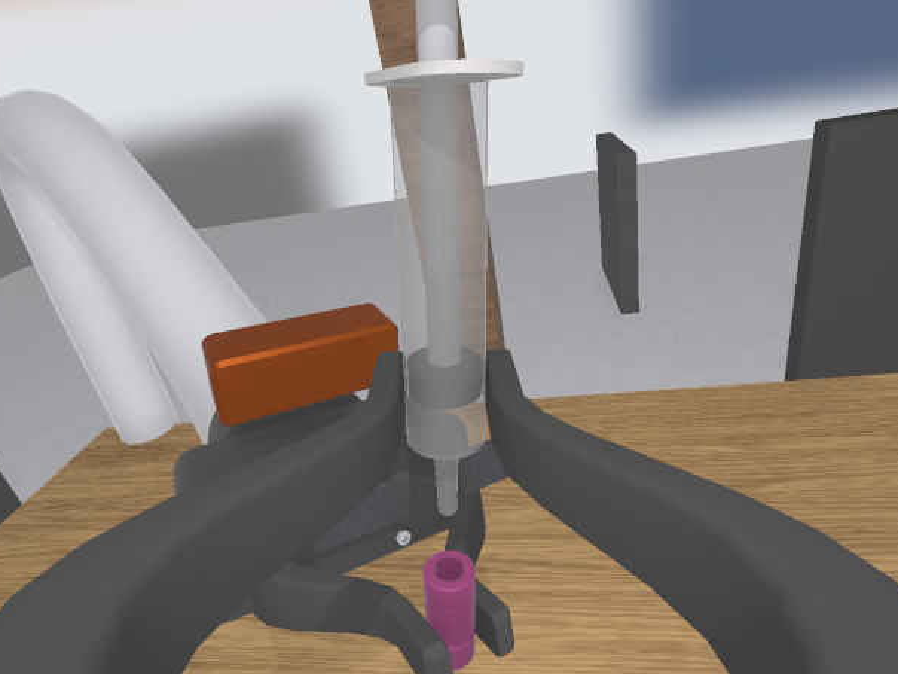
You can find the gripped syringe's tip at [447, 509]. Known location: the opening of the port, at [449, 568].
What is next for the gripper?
It's lined up and straight, so guide it straight in.

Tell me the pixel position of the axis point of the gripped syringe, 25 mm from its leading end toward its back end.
[445, 394]

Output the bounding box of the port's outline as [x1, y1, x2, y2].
[433, 557, 464, 581]

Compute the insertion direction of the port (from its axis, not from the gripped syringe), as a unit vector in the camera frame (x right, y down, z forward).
[0.02, 0.94, 0.35]

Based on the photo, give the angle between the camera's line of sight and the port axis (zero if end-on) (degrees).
44.0°

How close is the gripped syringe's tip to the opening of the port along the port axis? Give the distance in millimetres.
15 mm

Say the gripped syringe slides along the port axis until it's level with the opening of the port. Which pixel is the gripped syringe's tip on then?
[449, 568]

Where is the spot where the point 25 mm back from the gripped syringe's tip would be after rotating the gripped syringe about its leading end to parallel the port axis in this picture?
[445, 394]
